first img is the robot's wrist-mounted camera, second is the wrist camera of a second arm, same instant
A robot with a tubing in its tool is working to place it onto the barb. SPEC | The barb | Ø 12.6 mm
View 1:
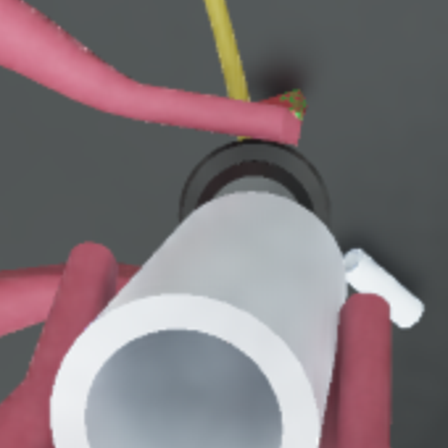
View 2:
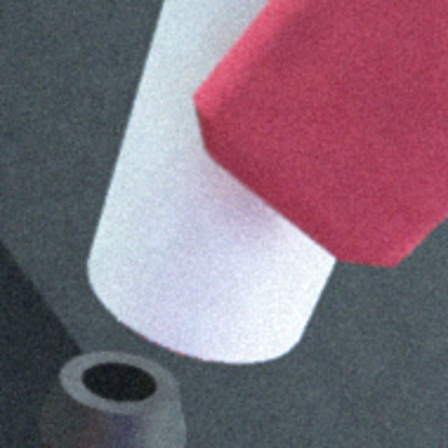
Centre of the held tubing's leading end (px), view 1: [253, 282]
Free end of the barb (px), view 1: [254, 225]
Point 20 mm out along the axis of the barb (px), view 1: [253, 240]
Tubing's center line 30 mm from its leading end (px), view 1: [204, 381]
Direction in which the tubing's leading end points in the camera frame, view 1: [0.17, -0.24, 0.96]
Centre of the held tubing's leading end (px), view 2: [195, 295]
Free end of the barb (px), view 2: [119, 381]
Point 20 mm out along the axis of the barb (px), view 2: [155, 143]
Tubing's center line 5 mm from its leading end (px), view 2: [215, 240]
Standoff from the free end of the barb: 8.3 mm
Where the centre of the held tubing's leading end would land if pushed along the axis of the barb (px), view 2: [178, 385]
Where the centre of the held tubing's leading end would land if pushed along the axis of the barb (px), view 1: [253, 273]
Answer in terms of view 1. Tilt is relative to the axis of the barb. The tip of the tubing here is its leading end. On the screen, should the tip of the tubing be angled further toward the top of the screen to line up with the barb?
No
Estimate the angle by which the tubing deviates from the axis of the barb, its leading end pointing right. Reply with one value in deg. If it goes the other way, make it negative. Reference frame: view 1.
6
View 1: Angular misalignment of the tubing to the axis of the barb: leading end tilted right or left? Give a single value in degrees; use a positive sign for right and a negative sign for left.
6
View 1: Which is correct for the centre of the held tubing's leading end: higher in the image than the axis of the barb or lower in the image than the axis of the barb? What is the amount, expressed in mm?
Lower, 4.9 mm
